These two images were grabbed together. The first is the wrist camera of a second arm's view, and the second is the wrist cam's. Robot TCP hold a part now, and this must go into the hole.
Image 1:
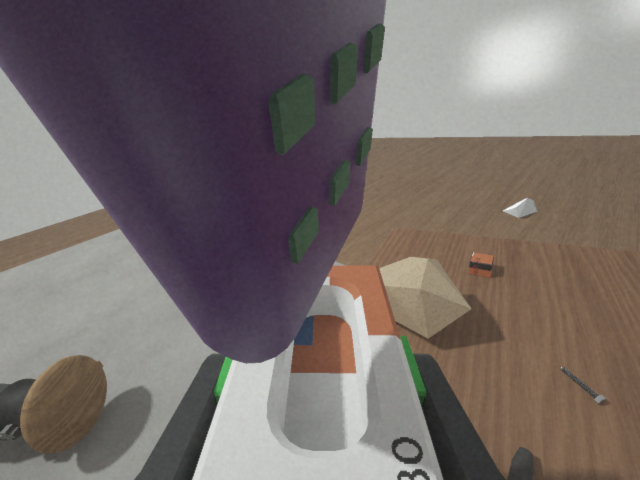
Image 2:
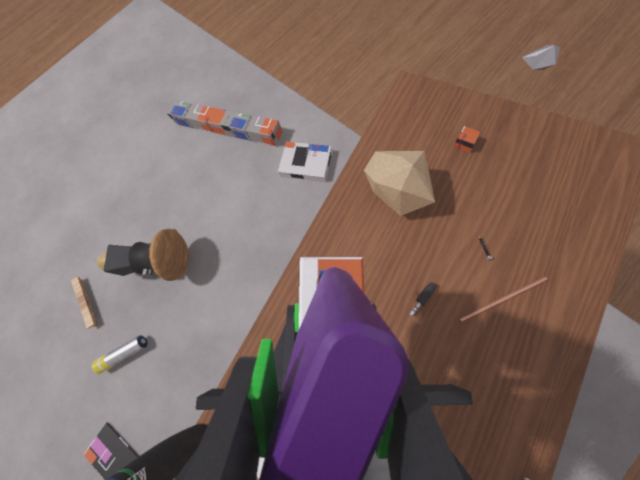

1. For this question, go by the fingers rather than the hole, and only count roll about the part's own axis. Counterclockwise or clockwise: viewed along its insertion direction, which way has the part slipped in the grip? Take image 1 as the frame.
It has slipped clockwise in the grip.

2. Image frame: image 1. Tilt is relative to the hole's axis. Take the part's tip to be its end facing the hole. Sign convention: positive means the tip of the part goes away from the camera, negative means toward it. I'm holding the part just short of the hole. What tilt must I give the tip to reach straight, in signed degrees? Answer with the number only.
-17

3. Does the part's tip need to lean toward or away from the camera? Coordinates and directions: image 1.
It needs to lean toward the camera.

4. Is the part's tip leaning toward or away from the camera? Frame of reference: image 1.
It's leaning away from the camera.

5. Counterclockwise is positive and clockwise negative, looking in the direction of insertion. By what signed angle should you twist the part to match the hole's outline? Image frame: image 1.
+23°

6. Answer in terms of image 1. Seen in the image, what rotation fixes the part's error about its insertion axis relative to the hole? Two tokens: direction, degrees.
anticlockwise 23

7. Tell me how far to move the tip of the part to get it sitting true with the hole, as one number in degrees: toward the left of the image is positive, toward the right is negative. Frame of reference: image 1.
2°

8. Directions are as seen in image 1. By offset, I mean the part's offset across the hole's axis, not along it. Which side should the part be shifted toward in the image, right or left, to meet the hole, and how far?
Right, 5.1 mm
